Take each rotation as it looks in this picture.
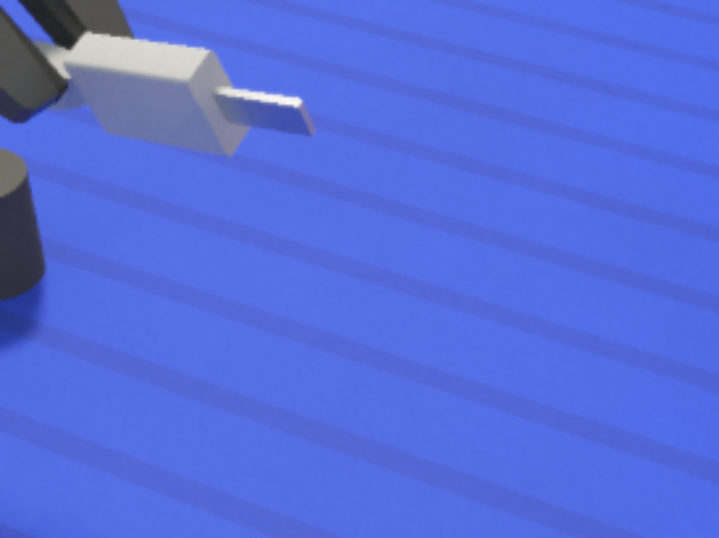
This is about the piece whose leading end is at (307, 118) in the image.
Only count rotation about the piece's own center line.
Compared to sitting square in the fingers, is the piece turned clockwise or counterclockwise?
Counterclockwise
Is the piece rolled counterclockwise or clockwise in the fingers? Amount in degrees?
Counterclockwise, 19 degrees
